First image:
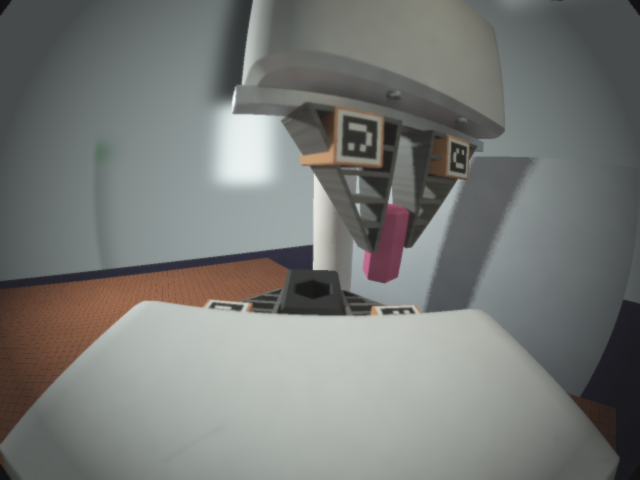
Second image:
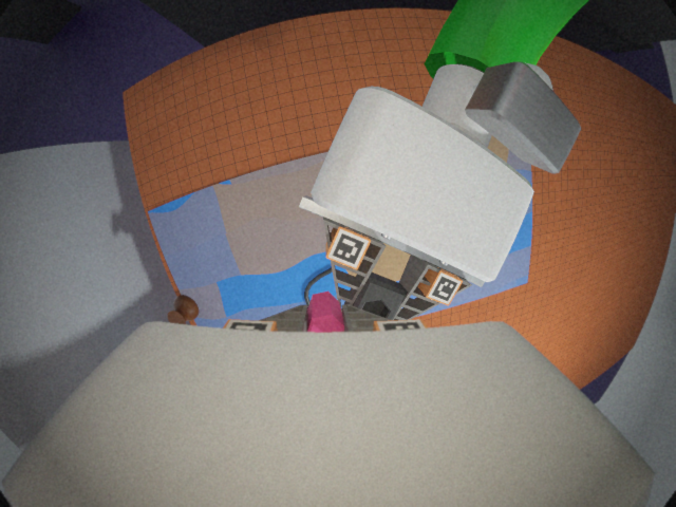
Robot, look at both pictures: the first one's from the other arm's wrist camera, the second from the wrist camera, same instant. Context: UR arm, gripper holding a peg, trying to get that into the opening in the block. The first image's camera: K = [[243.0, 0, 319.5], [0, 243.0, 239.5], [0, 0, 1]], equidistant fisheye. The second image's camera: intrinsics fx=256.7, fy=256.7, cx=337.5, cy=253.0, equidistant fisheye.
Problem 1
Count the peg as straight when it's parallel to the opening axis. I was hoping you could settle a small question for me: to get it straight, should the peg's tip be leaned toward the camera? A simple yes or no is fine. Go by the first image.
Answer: Yes
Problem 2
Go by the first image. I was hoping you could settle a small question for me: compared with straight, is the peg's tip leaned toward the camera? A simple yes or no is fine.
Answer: No
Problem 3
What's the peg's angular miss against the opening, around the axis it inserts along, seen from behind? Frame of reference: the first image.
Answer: 5 degrees counterclockwise
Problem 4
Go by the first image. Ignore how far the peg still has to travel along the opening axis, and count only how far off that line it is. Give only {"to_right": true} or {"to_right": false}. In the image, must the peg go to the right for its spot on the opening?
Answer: {"to_right": false}
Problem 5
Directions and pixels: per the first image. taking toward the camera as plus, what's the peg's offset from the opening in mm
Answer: -7.5 mm
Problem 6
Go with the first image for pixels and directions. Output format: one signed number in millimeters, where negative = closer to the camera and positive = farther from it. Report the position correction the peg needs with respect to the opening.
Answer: -7.5
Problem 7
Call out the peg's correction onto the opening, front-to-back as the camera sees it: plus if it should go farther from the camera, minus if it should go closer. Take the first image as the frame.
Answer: -7.5 mm
